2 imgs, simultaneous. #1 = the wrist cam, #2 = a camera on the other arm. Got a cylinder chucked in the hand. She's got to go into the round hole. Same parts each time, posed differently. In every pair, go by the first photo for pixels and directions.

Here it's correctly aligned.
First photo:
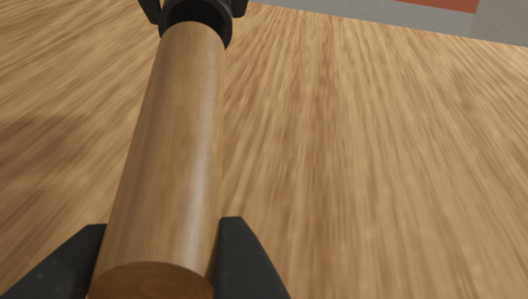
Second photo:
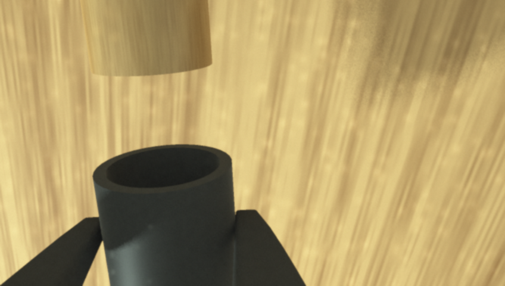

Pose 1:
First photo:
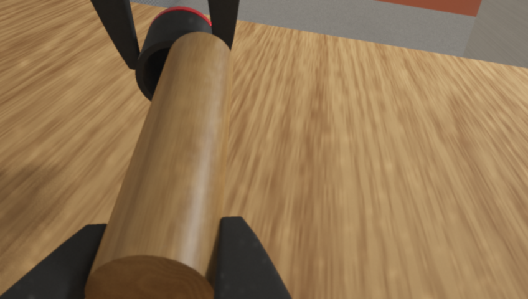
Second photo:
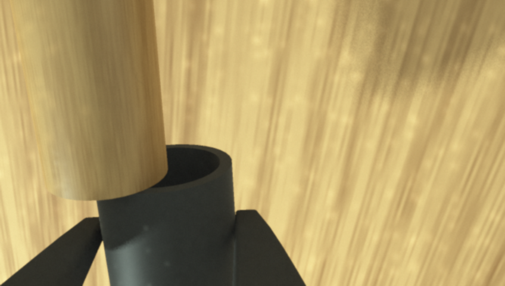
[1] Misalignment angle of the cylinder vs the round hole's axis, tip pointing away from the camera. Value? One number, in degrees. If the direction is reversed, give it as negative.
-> 2

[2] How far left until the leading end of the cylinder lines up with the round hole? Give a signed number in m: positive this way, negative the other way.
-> 0.0106

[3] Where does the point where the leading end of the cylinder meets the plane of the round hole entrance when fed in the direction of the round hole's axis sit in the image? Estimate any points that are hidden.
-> (200, 62)

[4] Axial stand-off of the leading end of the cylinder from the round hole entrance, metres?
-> 0.0010 m

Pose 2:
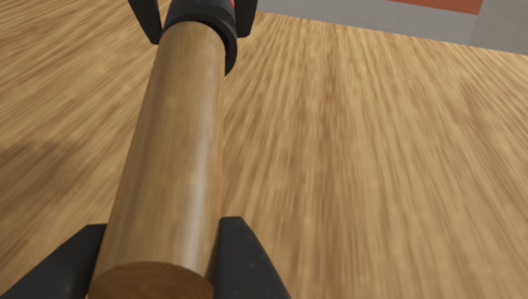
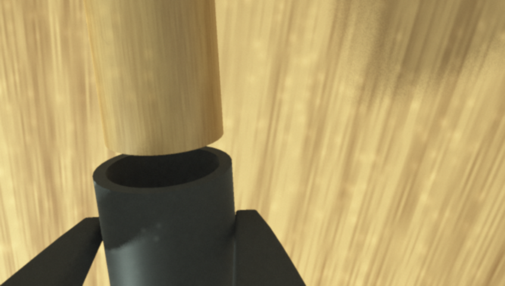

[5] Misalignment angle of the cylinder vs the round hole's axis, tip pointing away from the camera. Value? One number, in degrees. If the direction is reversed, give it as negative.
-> 0

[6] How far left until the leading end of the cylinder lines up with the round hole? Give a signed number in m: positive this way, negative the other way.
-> -0.0028

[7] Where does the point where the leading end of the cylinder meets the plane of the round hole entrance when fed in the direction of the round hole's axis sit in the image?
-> (193, 44)

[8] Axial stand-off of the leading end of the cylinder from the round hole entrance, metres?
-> 0.0094 m

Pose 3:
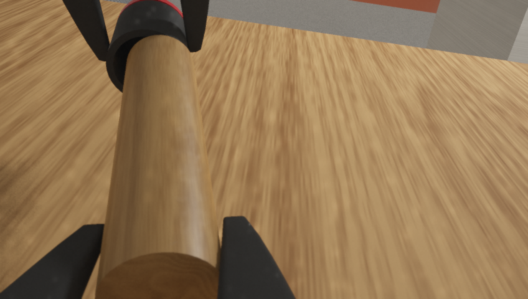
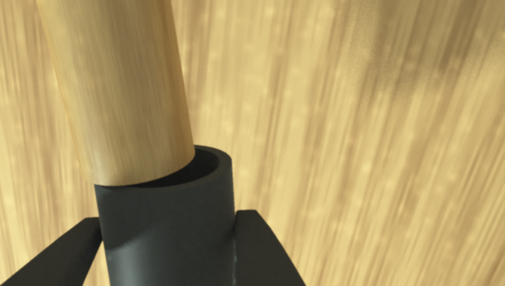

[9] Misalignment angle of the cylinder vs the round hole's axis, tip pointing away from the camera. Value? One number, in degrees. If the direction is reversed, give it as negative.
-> 4

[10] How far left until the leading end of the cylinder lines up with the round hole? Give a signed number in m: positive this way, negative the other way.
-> 0.0059

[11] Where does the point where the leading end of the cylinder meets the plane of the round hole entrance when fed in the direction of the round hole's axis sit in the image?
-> (161, 64)

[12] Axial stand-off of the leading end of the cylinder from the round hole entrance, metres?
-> 0.0020 m

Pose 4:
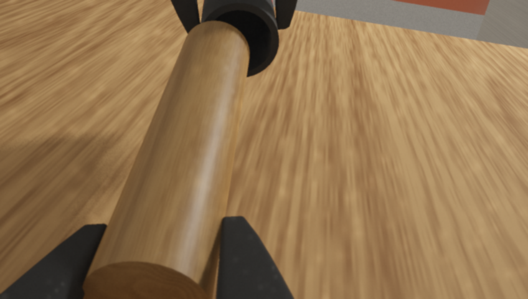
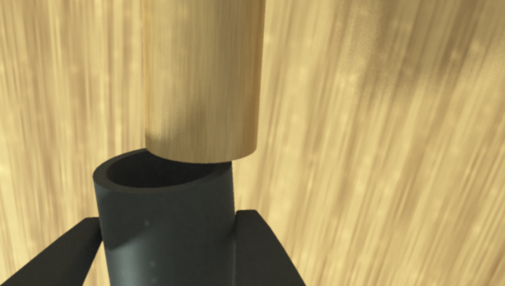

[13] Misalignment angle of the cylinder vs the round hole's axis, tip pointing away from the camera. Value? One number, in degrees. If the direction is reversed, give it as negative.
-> 0

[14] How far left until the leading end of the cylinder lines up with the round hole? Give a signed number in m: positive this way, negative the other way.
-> -0.0102

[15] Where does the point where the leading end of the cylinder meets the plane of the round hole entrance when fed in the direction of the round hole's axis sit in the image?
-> (216, 47)

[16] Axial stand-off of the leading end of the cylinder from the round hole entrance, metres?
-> 0.0052 m
